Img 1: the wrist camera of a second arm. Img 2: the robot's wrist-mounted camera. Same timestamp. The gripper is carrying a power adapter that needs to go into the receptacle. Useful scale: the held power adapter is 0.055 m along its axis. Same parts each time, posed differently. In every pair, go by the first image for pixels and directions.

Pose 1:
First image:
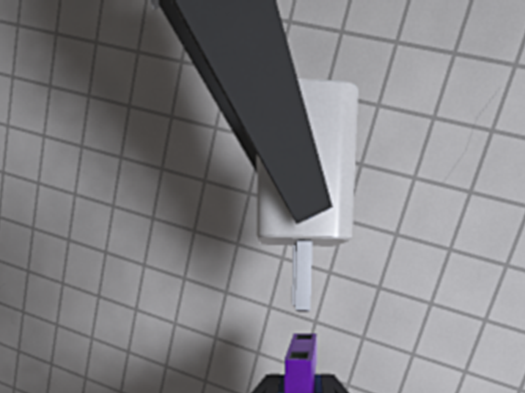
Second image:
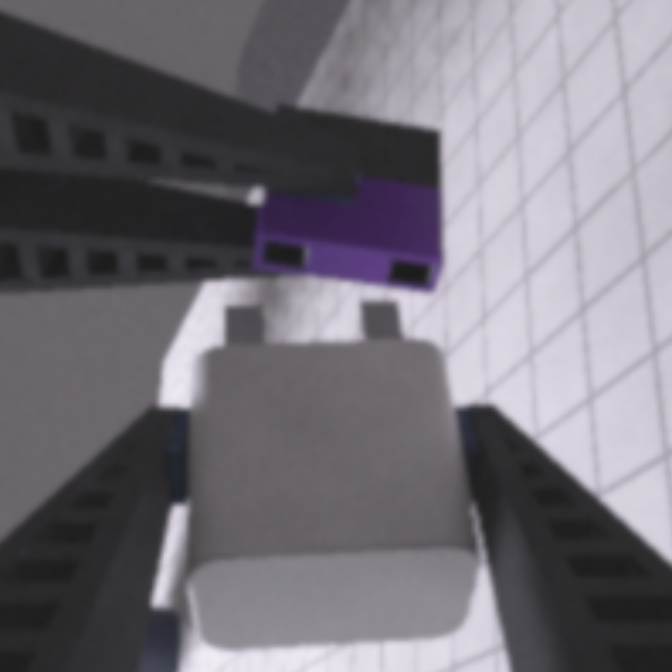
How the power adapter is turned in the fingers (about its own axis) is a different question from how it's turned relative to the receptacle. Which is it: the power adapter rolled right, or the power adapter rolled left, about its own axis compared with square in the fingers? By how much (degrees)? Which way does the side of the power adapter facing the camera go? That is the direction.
1° left
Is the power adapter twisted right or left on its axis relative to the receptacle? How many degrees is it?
7° right
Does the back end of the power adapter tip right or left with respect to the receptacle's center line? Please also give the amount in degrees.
1° right
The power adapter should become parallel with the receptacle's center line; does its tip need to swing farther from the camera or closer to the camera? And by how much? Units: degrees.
7° farther
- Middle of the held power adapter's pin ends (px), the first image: (300, 308)
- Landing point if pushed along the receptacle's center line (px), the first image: (299, 350)

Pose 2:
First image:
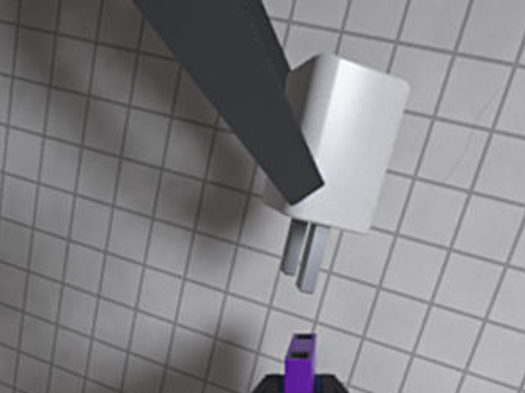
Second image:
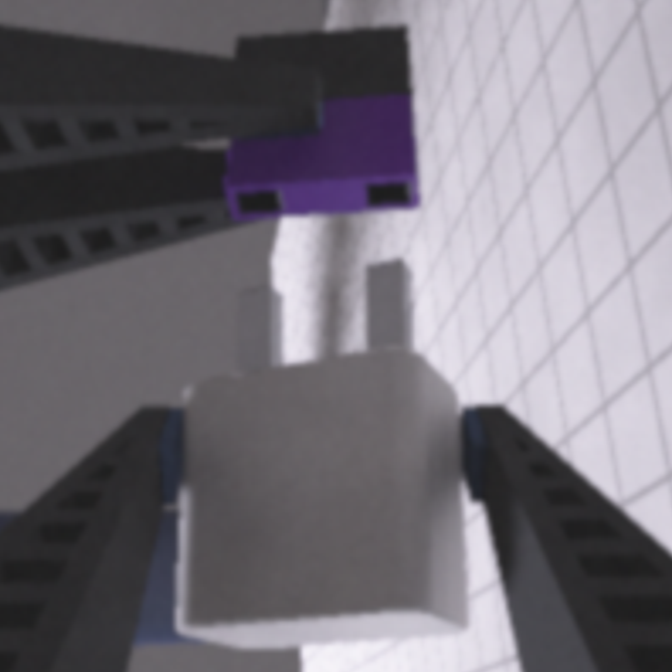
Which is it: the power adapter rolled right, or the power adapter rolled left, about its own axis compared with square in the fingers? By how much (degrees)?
24° right
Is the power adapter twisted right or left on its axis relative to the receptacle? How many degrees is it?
19° right
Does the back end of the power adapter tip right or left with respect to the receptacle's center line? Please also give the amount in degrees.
14° right
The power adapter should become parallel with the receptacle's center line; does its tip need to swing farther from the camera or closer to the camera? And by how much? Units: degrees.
2° closer
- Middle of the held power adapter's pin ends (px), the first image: (294, 281)
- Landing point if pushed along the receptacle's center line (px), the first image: (294, 345)
